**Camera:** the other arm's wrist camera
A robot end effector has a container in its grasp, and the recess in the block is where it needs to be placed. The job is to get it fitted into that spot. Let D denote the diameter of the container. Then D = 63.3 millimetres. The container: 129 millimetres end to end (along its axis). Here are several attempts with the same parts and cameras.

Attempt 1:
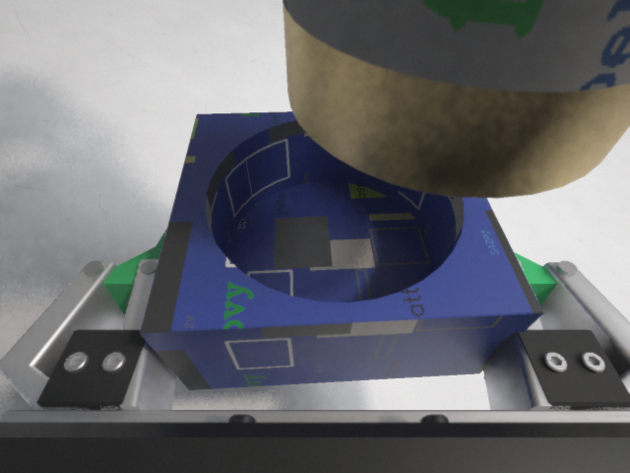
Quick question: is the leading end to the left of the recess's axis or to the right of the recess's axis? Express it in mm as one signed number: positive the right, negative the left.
20
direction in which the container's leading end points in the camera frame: [-0.01, 0.63, 0.78]

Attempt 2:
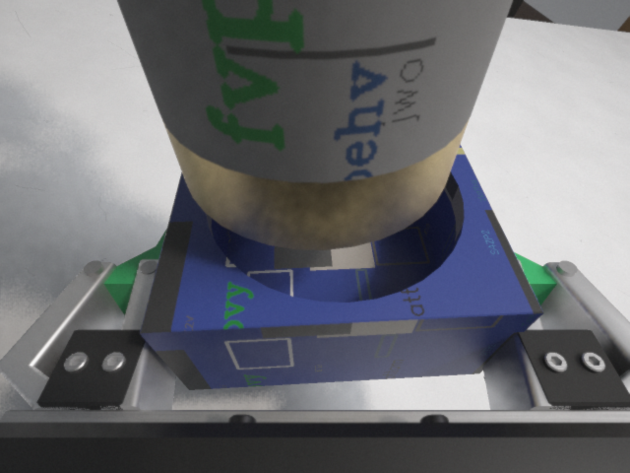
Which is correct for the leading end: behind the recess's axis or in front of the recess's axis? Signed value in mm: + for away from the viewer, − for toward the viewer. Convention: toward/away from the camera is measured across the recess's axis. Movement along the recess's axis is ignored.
1
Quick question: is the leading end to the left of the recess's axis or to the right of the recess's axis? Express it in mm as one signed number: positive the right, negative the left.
-5
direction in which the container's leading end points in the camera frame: [0.01, 0.63, 0.77]

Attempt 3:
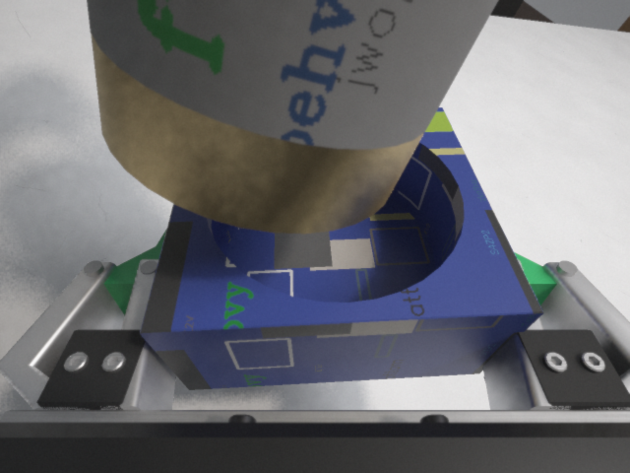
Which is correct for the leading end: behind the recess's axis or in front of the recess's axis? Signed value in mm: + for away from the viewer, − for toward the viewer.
-2
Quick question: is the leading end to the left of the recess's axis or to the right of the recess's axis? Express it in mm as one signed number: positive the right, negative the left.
-18
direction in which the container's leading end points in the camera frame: [-0.29, 0.69, 0.66]

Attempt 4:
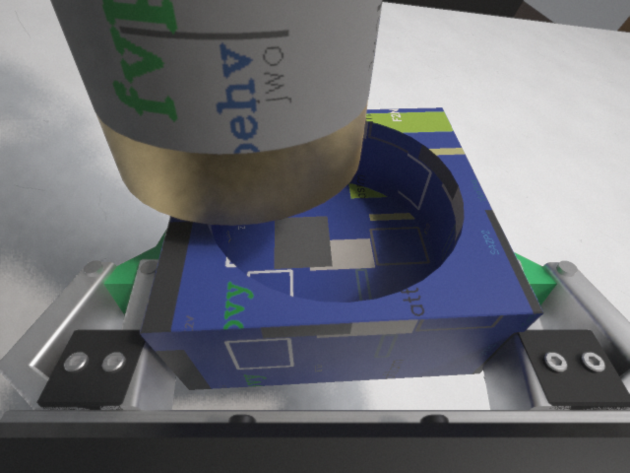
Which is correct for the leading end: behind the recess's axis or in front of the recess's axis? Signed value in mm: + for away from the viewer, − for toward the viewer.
12
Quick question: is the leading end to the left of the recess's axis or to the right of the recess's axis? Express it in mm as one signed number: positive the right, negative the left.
-24
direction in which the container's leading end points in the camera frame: [-0.04, 0.72, 0.69]

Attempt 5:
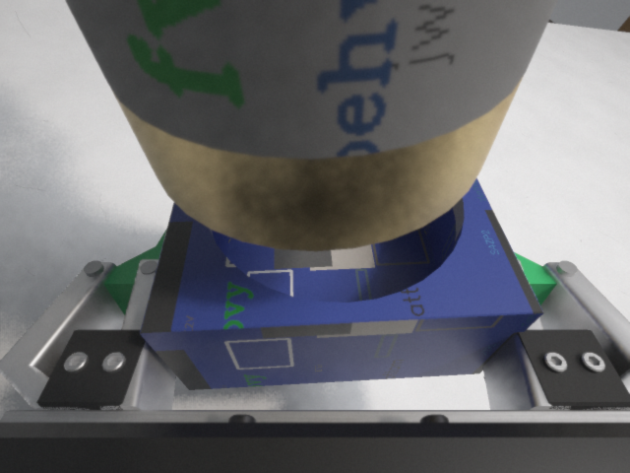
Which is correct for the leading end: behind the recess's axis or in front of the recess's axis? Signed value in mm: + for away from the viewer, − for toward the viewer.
-9
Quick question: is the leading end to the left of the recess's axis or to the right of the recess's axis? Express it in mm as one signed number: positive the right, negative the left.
-5
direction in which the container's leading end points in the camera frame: [0.03, 0.60, 0.80]

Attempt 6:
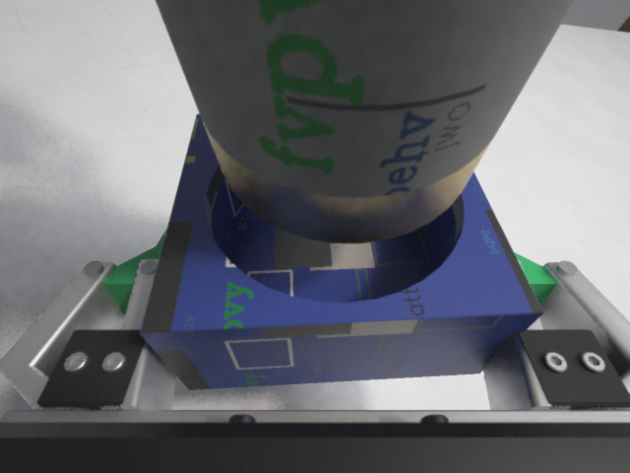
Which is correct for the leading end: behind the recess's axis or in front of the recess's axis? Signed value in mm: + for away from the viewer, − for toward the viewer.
6
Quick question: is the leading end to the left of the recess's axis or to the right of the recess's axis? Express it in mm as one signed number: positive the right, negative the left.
2
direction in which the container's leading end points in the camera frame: [0.02, 0.47, 0.88]

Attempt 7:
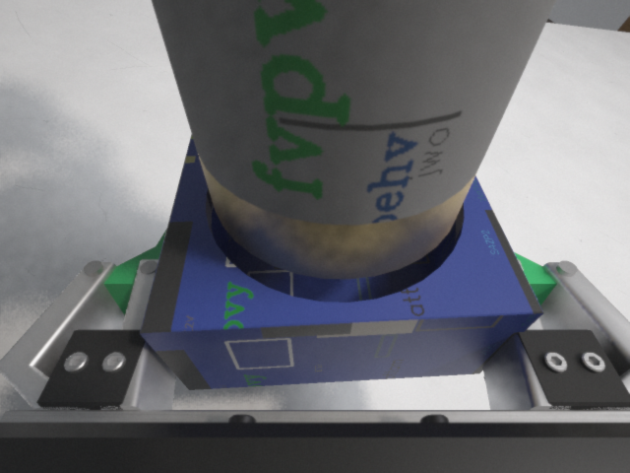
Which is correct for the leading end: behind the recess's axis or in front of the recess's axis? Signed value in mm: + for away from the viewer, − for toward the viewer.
0
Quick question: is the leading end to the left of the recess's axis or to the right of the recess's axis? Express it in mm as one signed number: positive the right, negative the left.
0
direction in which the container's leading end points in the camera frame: [-0.01, 0.63, 0.78]

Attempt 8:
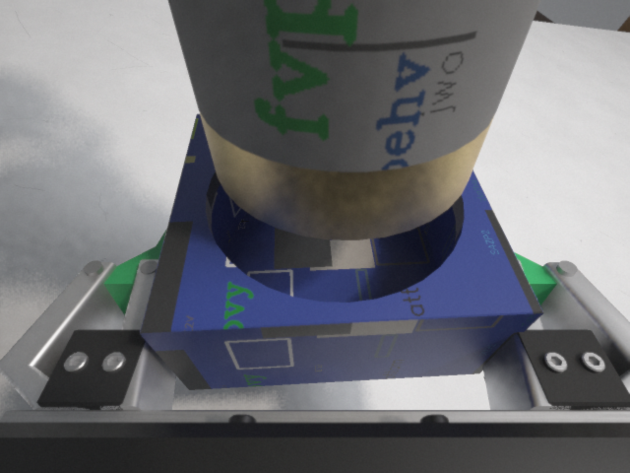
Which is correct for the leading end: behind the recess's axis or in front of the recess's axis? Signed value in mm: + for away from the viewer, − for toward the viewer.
4
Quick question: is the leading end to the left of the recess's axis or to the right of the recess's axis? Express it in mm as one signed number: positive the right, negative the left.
1
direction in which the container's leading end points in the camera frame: [0.01, 0.65, 0.76]
